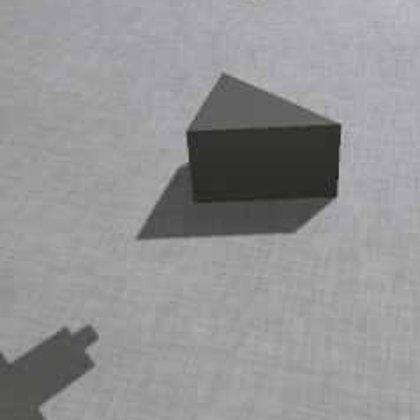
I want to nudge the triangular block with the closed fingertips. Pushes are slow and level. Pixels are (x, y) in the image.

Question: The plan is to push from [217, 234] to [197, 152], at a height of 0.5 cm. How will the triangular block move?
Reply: It slides, and turns clockwise by about 55° (seen from above).
